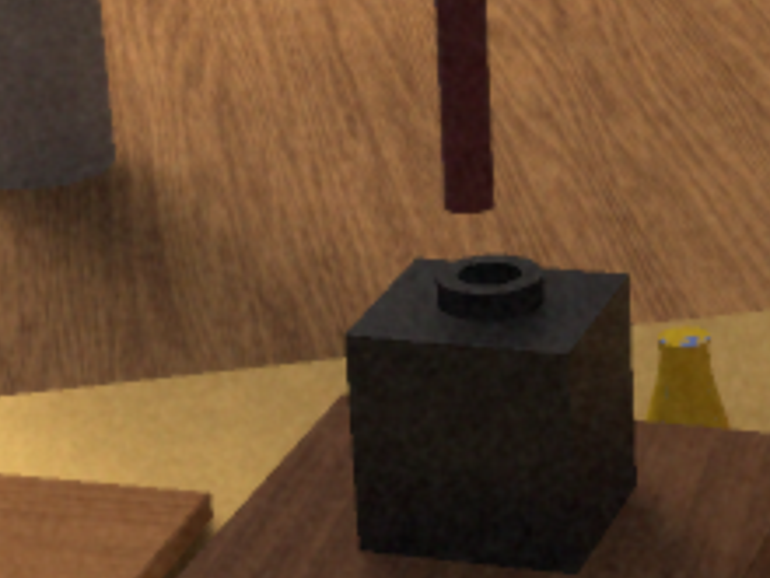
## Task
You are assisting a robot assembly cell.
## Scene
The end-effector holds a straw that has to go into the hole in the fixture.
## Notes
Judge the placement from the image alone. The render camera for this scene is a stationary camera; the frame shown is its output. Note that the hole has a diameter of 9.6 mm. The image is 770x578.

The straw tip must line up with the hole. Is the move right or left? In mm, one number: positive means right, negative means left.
+2.4

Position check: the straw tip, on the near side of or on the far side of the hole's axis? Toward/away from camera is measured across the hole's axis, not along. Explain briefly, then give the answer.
Lower end at (469, 205), hole at (489, 273)
Gap along the axis ≈ 19.8 mm
Pushed straight in, it lands at (476, 337)
Its miss has a component of 62.6 px to the near side
Scale that way ≈ 2.59 px/mm
Offset = 62.6 / 2.59 = 24.2 mm
Answer: Near side

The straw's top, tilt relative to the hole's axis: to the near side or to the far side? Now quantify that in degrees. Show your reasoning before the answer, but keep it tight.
If it were straight, the straw would be seen about 70° from end-on
It's seen about 70° from end-on
Its top leans 70 - 70 = 0°
Answer: 0°
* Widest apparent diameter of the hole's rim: 65 px
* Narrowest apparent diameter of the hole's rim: 24 px
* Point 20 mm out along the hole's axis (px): (482, 146)
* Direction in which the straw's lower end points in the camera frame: [0.05, 0.94, 0.33]
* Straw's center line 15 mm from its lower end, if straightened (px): (463, 103)
